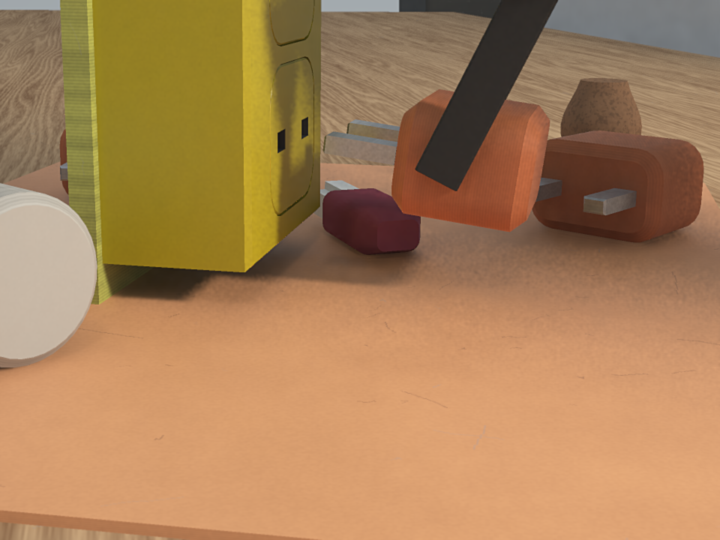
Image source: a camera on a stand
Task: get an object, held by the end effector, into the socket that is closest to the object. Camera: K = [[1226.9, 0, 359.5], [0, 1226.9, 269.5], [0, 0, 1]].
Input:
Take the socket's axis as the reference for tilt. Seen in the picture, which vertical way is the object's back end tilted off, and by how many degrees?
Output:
Down, 7°
